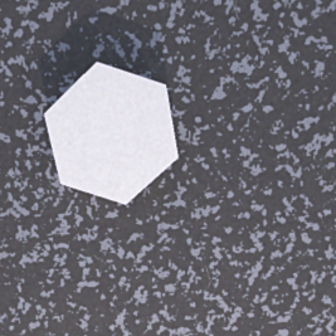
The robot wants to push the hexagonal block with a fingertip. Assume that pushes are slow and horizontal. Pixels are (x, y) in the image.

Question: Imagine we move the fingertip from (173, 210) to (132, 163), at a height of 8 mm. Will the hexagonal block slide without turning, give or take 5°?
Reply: Yes.
